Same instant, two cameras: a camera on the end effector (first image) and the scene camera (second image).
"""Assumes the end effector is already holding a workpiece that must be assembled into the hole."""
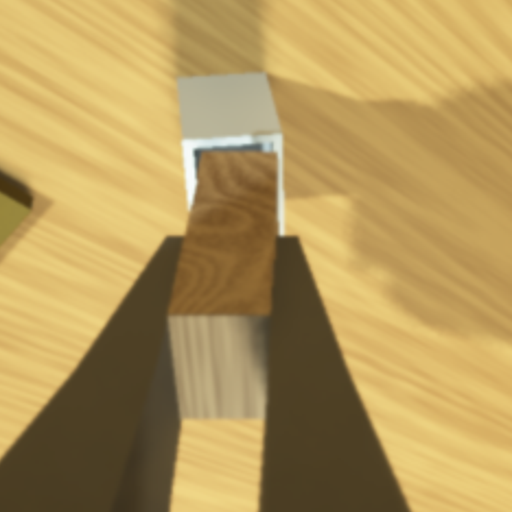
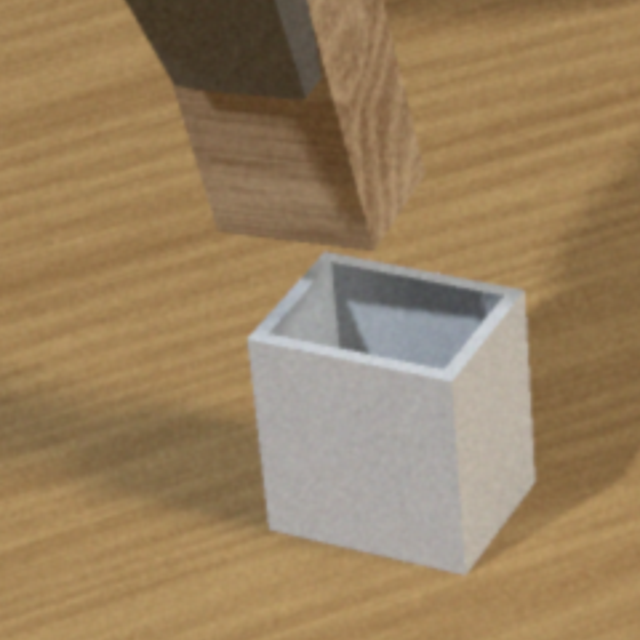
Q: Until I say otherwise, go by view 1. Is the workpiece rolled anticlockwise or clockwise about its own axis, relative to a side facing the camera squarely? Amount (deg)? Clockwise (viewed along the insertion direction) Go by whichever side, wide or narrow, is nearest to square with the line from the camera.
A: 7.9° anticlockwise
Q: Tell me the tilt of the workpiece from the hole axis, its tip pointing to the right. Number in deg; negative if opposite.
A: 8.5
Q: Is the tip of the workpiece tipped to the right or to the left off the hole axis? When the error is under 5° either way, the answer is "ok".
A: Right
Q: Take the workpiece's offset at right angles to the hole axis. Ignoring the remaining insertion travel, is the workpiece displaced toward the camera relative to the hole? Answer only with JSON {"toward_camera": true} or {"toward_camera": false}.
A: {"toward_camera": true}
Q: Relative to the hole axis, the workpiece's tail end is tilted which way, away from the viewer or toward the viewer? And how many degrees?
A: 5.4° toward
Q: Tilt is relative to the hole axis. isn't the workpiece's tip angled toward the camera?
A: no
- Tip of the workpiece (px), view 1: [242, 198]
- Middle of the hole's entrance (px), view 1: [235, 191]
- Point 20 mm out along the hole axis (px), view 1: [249, 270]
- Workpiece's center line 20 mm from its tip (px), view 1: [233, 279]
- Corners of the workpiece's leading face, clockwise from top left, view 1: [202, 151], [278, 151], [279, 242], [209, 242]
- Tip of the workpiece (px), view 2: [321, 203]
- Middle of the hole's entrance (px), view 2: [386, 314]
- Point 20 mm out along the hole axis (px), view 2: [369, 113]
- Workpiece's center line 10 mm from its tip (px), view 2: [295, 110]
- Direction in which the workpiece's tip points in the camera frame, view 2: [0.24, 0.67, 0.70]
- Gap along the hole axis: 0.0101 m
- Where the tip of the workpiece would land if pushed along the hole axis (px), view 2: [331, 302]
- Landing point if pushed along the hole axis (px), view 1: [235, 161]
